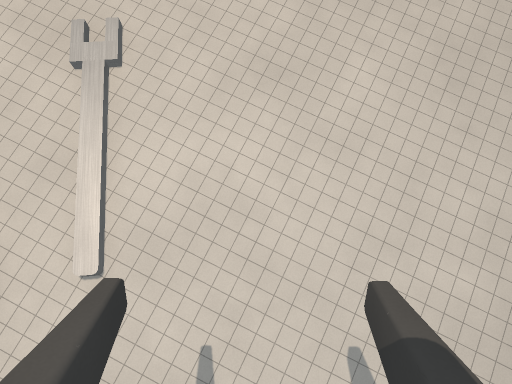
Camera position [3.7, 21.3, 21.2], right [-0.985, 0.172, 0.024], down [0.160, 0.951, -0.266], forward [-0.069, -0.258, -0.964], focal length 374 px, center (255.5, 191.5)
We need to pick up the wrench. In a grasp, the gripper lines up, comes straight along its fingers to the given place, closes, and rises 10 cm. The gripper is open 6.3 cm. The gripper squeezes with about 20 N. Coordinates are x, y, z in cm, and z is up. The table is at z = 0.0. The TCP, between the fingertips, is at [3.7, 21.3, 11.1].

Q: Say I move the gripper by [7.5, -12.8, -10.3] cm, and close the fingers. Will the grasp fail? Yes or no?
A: No

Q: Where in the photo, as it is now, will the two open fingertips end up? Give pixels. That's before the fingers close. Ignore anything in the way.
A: [36, 98] and [142, 100]
